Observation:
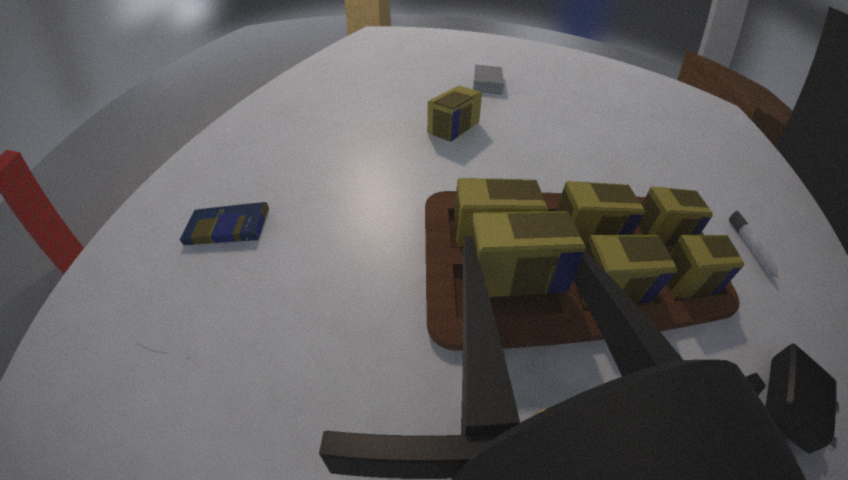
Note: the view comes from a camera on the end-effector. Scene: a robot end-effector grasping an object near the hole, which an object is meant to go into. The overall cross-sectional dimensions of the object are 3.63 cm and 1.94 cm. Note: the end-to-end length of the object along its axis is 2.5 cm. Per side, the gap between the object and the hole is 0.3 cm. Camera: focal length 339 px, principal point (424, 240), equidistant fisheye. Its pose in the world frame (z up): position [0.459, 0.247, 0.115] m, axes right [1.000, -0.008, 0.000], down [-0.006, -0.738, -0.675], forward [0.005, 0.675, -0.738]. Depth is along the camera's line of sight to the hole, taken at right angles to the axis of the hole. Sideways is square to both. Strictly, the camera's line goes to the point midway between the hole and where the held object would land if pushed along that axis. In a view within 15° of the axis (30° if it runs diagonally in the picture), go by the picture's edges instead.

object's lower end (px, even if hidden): (518, 277)
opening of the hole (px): (507, 288)
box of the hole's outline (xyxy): [452, 262, 563, 317]
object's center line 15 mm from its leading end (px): (524, 249)
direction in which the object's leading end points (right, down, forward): [0.04, 0.74, 0.68]
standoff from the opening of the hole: 6 mm
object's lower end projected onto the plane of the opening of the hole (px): (515, 285)

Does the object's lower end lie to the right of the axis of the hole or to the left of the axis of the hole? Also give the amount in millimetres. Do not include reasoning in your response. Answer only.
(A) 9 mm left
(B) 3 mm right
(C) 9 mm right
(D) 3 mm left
B

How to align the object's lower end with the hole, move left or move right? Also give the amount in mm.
3 mm left

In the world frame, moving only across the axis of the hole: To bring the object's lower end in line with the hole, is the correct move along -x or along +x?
-x

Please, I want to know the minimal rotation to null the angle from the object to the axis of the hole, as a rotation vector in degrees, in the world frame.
[5, 2, 0]

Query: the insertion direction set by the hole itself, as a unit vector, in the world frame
[0.00, 0.00, -1.00]

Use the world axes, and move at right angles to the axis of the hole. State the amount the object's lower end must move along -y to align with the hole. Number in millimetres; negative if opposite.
1

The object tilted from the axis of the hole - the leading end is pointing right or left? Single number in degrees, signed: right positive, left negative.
4

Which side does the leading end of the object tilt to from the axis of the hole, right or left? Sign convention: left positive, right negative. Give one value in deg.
-4

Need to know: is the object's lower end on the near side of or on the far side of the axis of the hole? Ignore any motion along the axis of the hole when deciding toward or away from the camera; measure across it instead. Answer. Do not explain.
far side

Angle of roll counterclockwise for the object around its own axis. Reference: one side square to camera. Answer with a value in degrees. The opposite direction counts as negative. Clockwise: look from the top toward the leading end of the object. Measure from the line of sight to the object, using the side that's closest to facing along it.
21

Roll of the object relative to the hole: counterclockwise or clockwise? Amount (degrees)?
0°
